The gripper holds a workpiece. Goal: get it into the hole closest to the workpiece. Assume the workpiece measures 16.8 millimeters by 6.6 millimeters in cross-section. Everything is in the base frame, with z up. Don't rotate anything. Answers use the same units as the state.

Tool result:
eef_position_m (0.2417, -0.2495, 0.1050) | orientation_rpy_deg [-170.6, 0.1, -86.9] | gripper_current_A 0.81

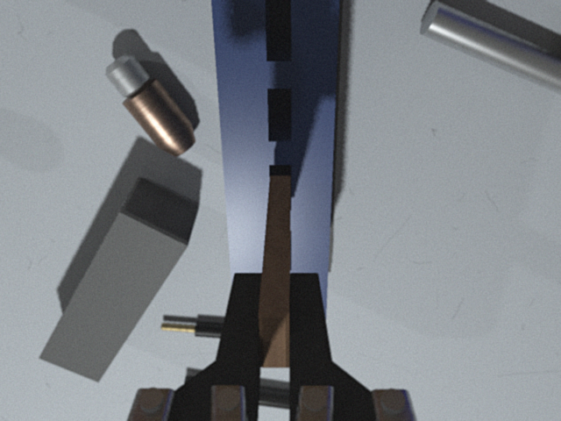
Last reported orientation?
[-170.6, 0.1, -86.9]
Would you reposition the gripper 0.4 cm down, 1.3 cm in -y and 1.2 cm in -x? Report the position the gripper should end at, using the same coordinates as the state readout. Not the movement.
(0.2297, -0.2625, 0.1010)
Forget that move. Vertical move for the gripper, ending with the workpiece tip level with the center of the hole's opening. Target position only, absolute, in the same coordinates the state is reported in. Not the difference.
(0.2417, -0.2495, 0.0989)
